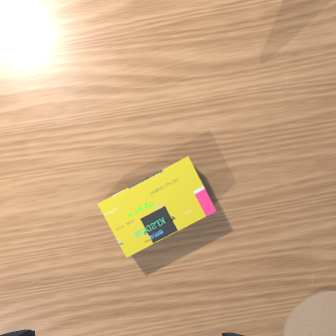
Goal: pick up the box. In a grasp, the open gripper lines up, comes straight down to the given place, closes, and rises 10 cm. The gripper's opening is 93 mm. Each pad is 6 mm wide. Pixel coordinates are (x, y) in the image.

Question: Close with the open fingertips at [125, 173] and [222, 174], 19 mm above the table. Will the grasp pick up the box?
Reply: No.
